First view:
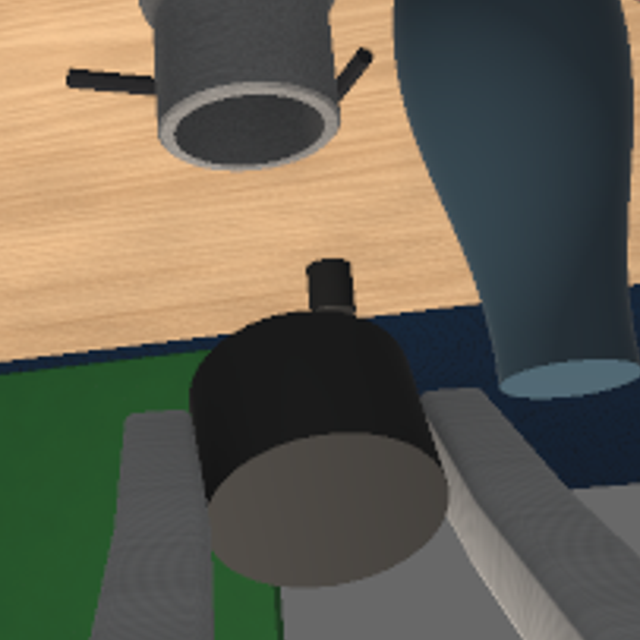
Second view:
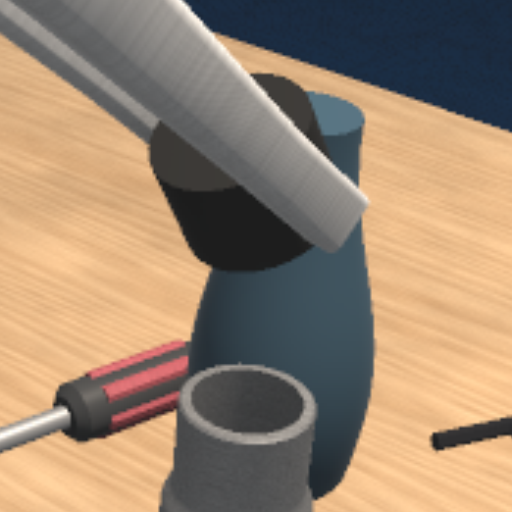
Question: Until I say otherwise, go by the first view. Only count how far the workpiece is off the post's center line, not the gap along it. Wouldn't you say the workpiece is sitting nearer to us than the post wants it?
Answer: No
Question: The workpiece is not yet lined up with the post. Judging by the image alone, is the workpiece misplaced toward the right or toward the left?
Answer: Toward the right
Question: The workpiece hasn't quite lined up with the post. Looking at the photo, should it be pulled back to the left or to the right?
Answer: It should be pulled back to the left.
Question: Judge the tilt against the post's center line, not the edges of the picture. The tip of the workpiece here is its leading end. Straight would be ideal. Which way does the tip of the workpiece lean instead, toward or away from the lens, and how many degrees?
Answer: Away from the lens, 27°
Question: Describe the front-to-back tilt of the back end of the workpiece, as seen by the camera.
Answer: Leaning toward the camera
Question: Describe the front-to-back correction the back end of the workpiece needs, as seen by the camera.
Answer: Leaning away from the camera
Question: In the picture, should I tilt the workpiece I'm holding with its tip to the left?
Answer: No
